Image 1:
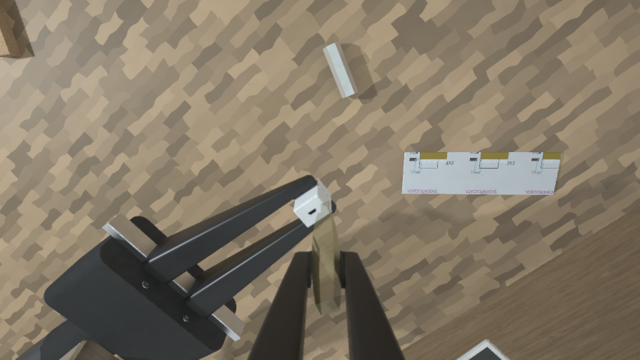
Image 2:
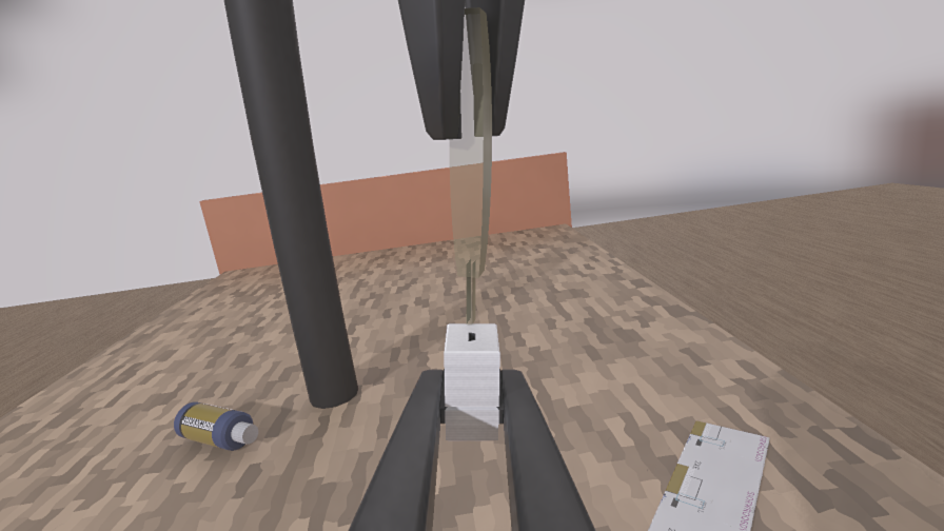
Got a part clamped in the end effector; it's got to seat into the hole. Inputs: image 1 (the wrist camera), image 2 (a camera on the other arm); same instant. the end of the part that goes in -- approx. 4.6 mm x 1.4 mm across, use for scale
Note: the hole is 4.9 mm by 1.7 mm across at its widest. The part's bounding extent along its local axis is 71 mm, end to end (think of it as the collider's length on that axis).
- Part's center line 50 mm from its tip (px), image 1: [326, 264]
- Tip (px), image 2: [471, 321]
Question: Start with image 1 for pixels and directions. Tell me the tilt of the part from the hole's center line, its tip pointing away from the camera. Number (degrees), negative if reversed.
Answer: 0
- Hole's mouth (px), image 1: [312, 211]
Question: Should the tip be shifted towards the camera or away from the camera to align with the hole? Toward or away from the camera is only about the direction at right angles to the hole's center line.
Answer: Away
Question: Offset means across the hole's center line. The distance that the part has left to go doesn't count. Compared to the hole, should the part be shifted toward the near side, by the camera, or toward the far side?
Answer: Toward the far side, 5 mm.
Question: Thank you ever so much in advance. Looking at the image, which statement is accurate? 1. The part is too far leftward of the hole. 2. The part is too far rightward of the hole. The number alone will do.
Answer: 2
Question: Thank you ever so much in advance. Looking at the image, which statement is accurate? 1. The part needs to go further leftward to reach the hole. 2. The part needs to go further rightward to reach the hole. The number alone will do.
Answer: 1
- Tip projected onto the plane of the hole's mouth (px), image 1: [325, 203]
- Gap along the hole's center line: 0 mm
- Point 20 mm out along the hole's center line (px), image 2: [471, 255]
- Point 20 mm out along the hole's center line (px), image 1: [311, 232]
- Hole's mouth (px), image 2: [471, 336]
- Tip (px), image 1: [325, 203]
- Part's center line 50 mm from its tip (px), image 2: [471, 116]
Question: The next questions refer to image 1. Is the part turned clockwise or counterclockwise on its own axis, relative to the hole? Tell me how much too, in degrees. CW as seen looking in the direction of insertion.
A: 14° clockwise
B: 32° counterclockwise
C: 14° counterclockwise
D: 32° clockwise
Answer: A
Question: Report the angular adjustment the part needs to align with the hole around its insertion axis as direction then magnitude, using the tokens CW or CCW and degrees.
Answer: CCW 14
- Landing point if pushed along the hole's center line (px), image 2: [471, 322]
